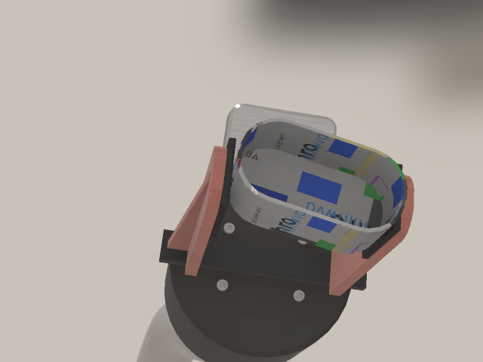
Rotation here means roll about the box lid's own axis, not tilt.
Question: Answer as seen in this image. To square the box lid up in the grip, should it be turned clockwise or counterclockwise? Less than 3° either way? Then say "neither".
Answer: Counterclockwise
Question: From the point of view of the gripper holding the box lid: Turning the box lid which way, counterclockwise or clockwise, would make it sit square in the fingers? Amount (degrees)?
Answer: 11° clockwise
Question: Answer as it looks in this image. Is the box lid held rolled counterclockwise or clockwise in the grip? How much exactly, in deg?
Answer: 11° clockwise
